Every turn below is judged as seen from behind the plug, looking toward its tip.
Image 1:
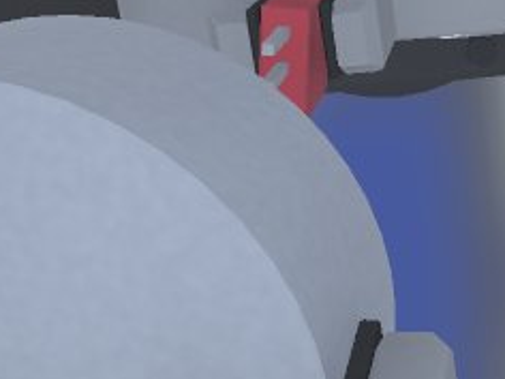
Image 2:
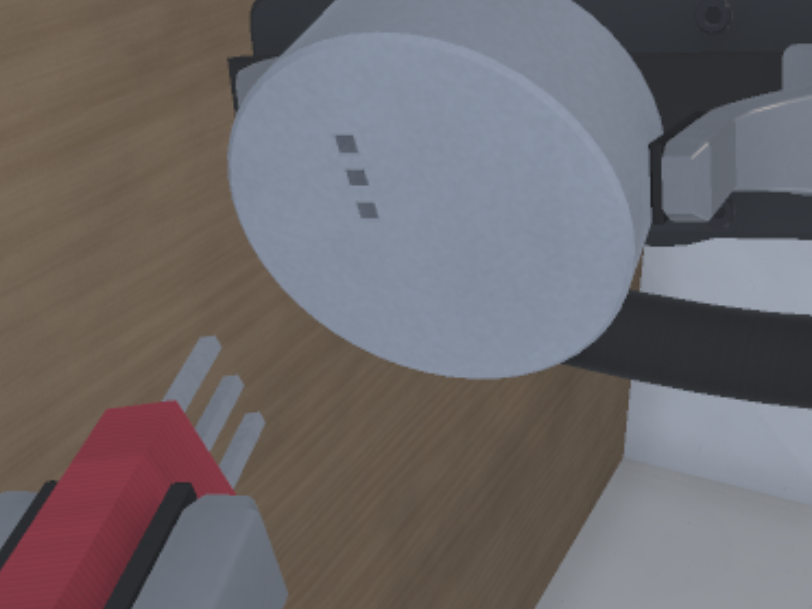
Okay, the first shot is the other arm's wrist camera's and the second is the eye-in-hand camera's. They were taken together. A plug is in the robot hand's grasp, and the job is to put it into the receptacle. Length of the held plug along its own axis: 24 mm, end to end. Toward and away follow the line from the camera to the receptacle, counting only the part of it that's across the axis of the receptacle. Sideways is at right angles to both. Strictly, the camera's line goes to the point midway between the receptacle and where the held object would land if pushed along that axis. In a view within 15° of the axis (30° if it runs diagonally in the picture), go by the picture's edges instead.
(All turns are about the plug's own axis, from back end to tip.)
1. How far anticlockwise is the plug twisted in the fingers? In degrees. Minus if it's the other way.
+10.7
